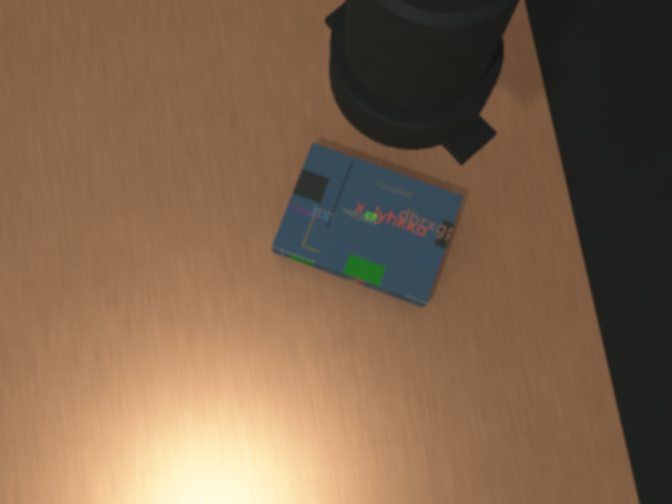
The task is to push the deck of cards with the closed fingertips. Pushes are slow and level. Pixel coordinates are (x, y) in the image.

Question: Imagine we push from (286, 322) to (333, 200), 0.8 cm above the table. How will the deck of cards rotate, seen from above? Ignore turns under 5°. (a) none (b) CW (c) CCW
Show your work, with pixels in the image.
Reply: In the image, it goes mostly up.
The center of mass is at (367, 224).
The push's line passes left of the center of mass.
Pushing up, left of the center of mass, turns it clockwise.
Answer: b
